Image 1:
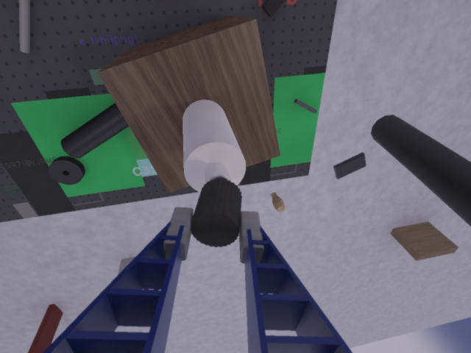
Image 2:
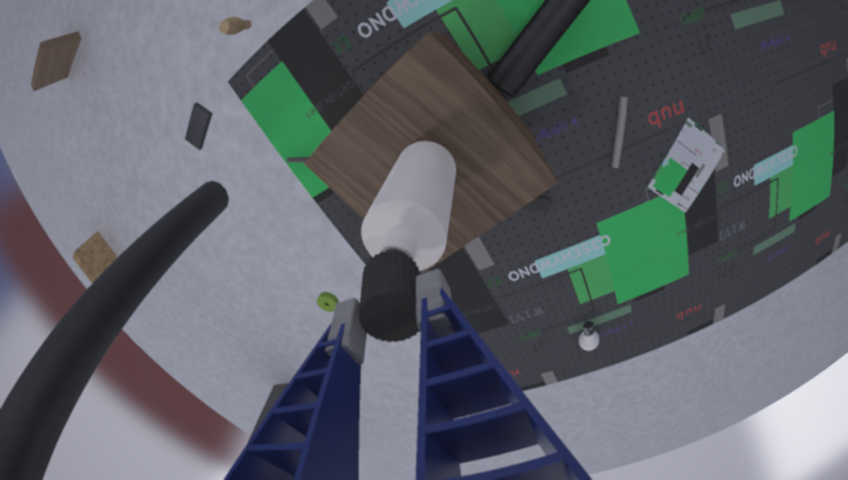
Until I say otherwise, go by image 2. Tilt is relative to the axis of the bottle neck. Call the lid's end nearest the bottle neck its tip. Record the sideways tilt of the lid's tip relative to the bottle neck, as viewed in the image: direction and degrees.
Left, 11°

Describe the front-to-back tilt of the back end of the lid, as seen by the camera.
Leaning toward the camera
